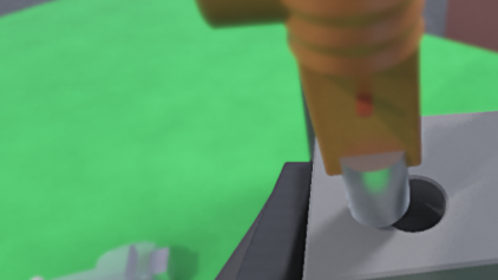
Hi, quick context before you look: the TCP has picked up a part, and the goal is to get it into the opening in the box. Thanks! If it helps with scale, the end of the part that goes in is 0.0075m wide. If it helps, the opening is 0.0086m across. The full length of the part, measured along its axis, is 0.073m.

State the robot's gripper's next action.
Swing the part's rear end 8° to the far side, pivoting on its leading end. Shift the part 4.3 mm right and 1.6 mm to the far side. Then guide it straight in.
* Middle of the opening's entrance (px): (413, 202)
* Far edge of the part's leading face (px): (379, 174)
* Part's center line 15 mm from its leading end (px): (368, 121)
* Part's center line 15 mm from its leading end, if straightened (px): (374, 107)
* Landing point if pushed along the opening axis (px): (380, 214)
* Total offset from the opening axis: 4.6 mm
